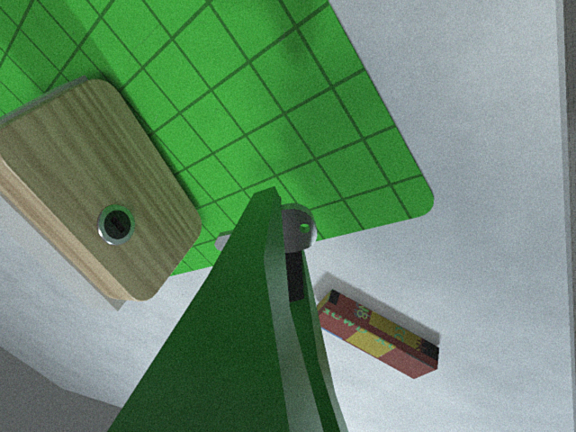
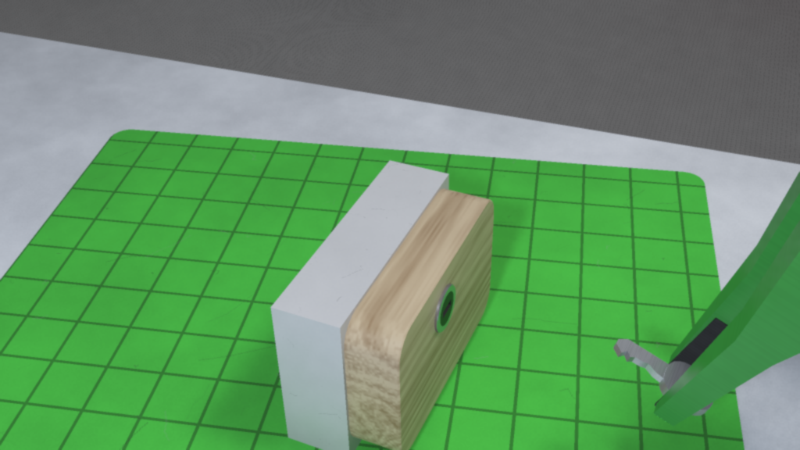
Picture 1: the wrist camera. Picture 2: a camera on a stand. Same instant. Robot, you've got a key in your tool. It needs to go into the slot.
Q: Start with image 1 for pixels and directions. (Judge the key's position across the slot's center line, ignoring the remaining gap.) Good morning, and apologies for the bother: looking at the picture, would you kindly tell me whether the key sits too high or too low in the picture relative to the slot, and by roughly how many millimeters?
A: Too low, by 10 mm
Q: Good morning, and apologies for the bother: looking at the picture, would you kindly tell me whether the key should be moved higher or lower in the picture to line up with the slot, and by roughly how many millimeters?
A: Higher, by 10 mm
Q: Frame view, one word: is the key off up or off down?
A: down
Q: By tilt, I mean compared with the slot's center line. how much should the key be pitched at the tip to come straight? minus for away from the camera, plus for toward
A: -17.6°
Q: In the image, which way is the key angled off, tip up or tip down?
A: Tip down
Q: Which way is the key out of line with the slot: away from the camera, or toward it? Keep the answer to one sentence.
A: It is out of line toward the camera.
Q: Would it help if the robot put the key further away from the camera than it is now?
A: Yes
